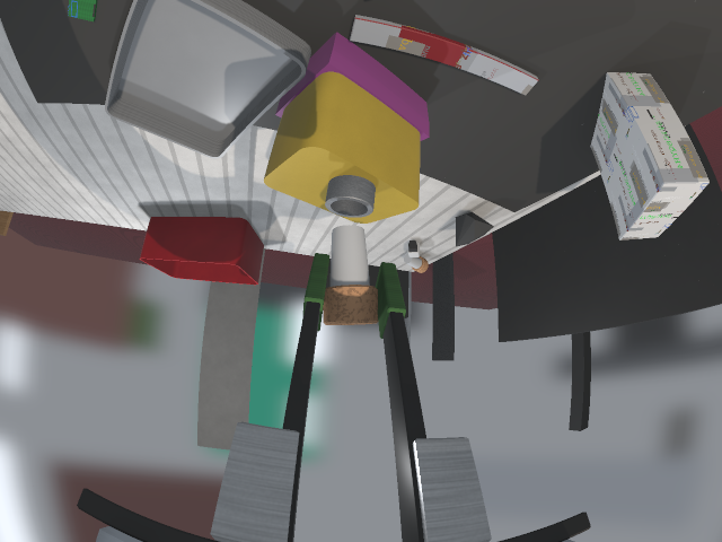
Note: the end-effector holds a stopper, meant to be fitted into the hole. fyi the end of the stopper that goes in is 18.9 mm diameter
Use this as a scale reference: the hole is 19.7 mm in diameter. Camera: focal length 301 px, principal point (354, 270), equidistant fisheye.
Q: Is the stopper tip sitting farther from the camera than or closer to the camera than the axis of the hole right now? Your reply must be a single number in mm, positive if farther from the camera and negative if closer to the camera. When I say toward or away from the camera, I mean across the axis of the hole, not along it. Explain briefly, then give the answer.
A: Tip at (348, 230), hole at (349, 208)
Gap along the axis ≈ 13.0 mm
Pushed straight in, it lands at (351, 207)
Its miss has a component of 1.1 px closer to the camera
Scale that way ≈ 0.78 px/mm
Offset = 1.1 / 0.78 = 1.4 mm
=> -1.4
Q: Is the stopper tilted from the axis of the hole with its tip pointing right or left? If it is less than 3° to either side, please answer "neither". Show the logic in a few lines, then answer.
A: Tip at (348, 230)
30 mm back along its center line: (350, 289)
If it were straight, that would be at (340, 289)
The difference has a component of 9.1 px right
At about 2.07 px/mm, that's 9.1 / 2.07 = 4.4 mm
Its rear end leans asin(4.4 / 30) = 8° that way, so its tip points left
=> left
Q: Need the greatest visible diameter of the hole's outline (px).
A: 38
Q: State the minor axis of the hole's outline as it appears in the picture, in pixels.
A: 15
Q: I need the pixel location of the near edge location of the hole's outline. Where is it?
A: (350, 200)
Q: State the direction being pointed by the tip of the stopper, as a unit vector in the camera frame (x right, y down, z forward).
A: [-0.04, -0.98, 0.21]
